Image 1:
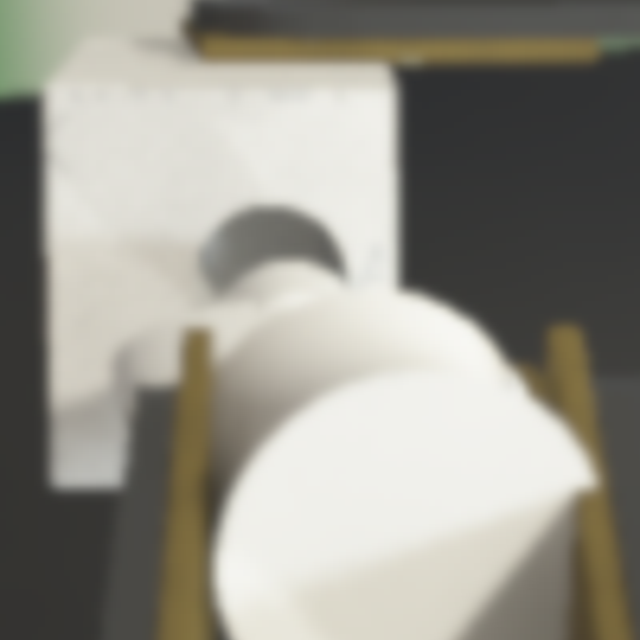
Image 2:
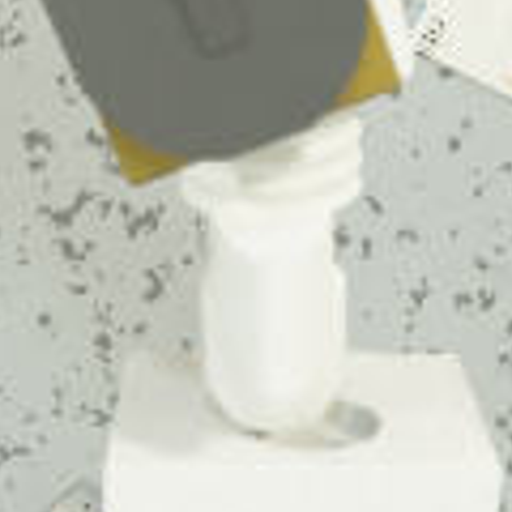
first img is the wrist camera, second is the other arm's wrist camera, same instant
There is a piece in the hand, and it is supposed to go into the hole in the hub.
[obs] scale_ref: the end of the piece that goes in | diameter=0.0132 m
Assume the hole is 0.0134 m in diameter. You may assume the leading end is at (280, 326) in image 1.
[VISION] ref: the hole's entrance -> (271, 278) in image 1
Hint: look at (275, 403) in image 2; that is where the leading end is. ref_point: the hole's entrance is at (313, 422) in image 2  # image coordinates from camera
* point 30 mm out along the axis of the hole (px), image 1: (265, 371)
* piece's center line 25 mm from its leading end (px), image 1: (333, 417)
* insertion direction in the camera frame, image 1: [0.00, -0.13, 0.99]
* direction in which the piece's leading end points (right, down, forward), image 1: [-0.17, -0.16, 0.97]
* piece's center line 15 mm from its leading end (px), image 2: (272, 262)
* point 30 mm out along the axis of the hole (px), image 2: (318, 115)
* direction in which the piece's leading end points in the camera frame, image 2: [0.03, 0.86, 0.51]
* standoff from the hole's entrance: 2.4 mm
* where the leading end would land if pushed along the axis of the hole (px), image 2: (275, 425)
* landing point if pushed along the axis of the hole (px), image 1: (281, 319)
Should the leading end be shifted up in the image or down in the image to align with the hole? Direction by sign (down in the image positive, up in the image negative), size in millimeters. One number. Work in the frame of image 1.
-3.7
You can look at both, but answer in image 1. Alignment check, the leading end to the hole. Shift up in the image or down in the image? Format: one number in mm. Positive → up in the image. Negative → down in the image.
3.7
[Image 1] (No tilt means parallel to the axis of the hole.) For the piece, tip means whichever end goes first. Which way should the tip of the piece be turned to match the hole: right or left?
Right
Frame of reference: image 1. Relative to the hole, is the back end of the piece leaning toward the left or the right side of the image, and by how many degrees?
Toward the right side, 10 degrees
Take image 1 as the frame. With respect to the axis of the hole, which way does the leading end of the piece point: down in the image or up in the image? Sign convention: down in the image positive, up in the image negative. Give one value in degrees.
-2
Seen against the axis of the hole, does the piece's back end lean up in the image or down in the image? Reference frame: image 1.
down
